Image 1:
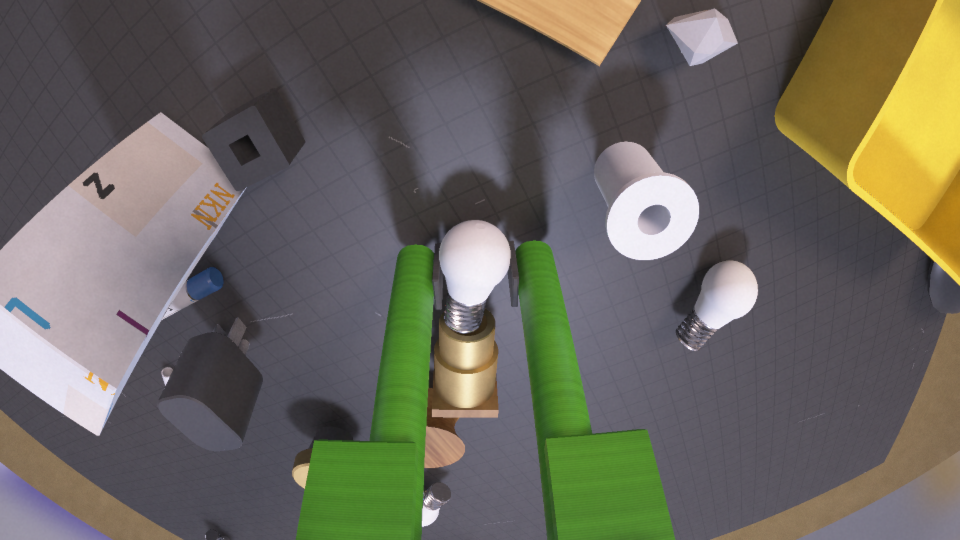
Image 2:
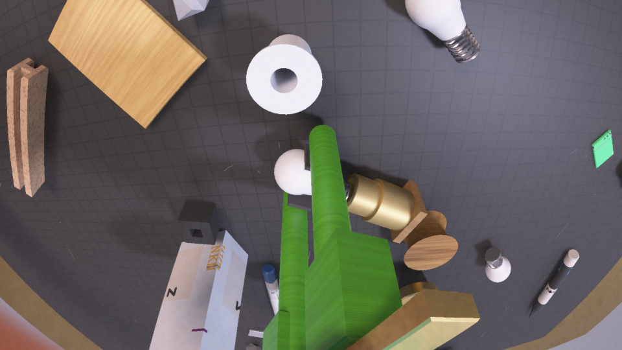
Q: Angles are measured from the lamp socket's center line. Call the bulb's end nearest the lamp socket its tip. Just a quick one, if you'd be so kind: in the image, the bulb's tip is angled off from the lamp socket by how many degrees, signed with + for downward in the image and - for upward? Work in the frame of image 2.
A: +5.2°
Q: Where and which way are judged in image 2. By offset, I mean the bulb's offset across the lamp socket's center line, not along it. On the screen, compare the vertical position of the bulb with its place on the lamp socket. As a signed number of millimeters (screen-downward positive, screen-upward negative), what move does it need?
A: -2.2 mm
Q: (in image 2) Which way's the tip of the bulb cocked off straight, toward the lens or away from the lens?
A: Away
